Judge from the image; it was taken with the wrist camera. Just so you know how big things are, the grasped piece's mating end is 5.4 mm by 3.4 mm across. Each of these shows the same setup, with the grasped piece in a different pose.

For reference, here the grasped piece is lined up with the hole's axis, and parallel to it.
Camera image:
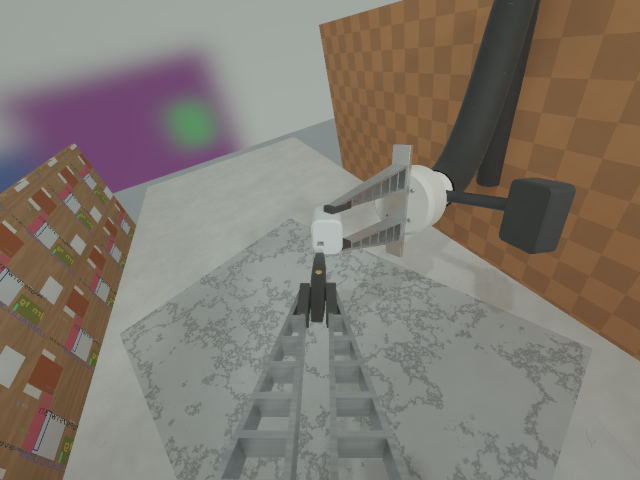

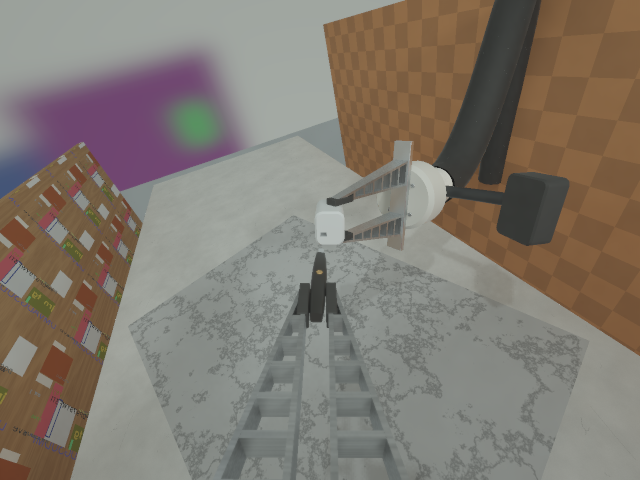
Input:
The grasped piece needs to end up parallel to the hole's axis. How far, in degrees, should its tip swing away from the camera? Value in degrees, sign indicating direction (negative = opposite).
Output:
0
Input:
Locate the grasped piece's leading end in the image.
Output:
(321, 249)

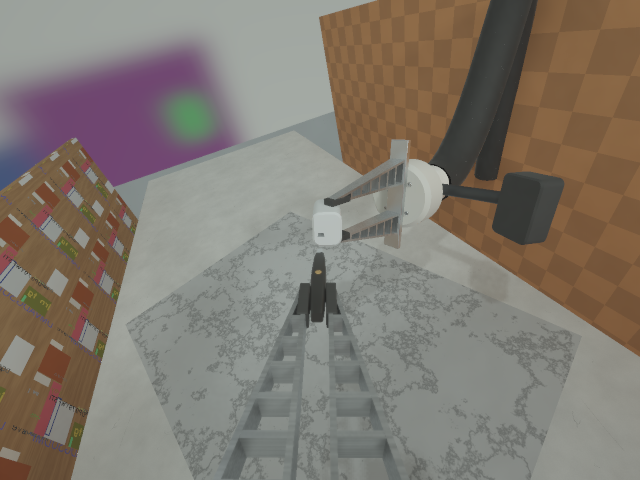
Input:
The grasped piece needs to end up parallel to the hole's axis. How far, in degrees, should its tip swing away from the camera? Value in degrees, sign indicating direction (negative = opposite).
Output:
-1
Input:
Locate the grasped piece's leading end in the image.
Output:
(320, 249)

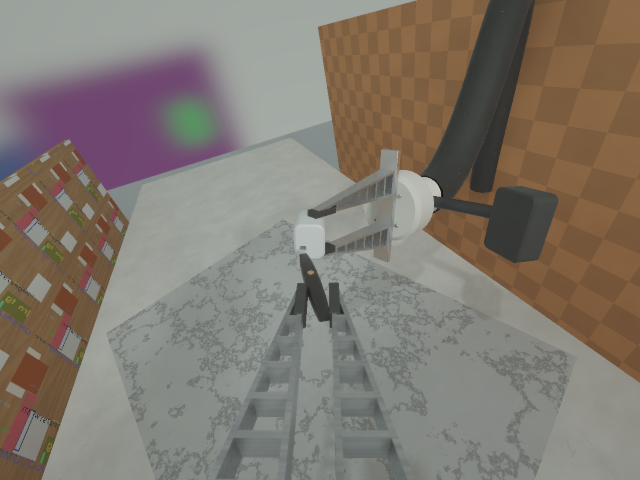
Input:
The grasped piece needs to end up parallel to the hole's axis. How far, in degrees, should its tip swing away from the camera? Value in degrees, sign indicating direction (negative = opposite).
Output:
-3
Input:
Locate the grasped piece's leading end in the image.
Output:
(301, 251)

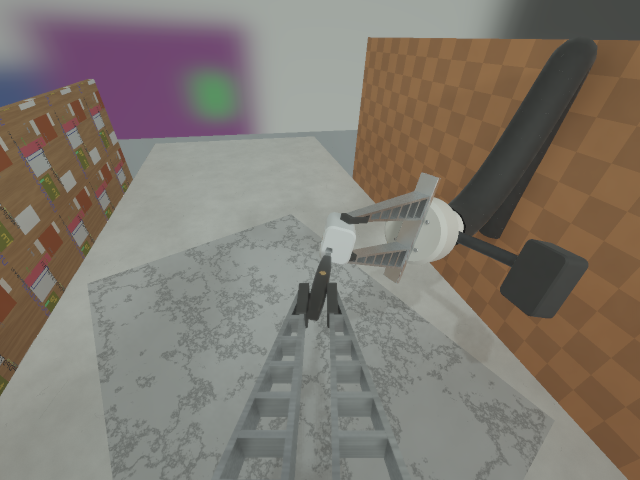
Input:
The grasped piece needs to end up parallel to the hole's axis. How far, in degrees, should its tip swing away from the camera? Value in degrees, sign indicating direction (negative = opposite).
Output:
-1
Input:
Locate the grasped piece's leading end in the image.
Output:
(328, 253)
